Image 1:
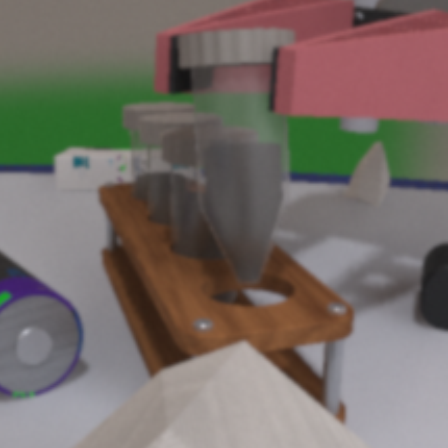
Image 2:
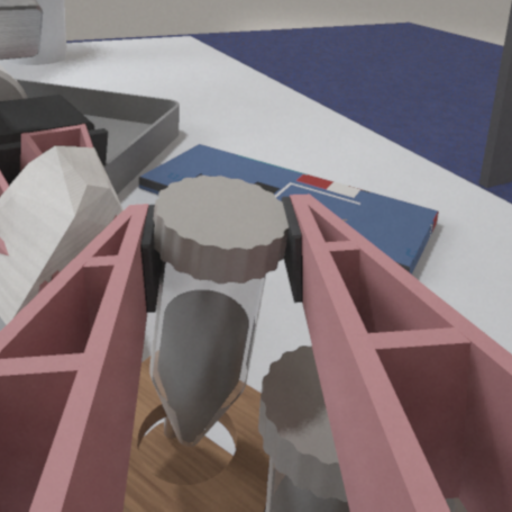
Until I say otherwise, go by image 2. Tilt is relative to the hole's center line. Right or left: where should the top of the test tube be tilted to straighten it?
left
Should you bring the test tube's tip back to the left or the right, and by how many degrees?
The right, 5°
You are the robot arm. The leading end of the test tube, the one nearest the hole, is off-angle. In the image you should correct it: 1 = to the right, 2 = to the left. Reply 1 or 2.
1
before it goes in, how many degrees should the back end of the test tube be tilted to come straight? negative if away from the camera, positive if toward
-2°
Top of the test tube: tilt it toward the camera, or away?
Away
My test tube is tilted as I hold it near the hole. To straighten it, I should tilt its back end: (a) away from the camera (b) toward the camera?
a
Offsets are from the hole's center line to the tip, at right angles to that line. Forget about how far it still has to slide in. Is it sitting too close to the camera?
Yes
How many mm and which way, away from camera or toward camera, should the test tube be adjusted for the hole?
1 mm away from the camera.
